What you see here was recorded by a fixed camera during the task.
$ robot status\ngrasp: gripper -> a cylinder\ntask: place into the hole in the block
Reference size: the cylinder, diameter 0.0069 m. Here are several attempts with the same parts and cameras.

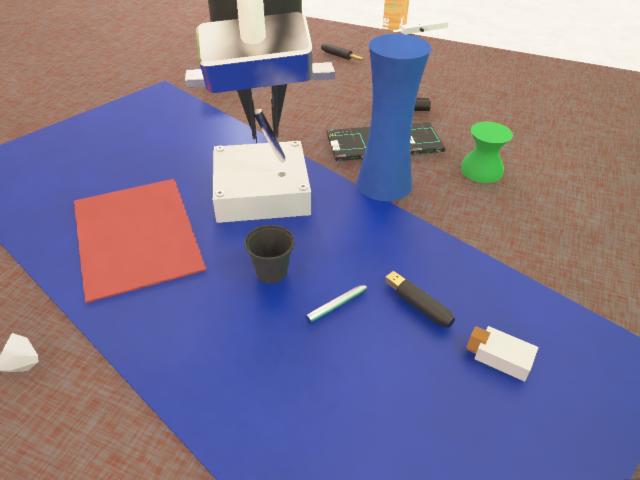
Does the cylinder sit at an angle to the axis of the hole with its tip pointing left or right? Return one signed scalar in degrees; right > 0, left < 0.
21
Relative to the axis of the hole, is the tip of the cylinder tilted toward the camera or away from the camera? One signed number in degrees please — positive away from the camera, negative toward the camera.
1
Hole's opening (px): (281, 174)

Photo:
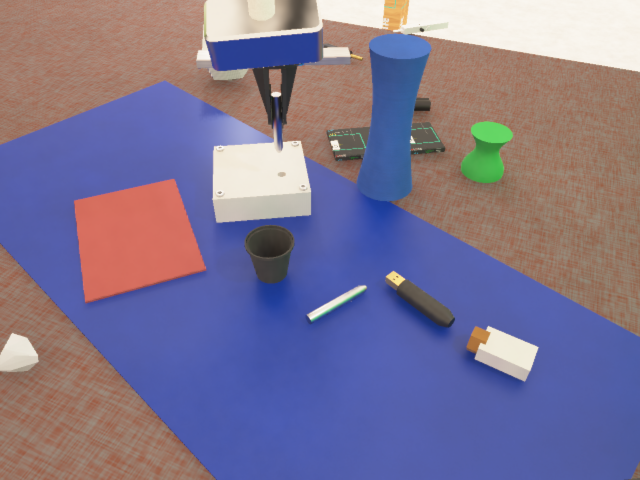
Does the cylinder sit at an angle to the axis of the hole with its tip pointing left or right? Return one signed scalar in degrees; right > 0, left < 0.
0
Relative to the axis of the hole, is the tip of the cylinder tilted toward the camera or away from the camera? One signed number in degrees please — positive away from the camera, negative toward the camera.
0
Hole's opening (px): (281, 174)
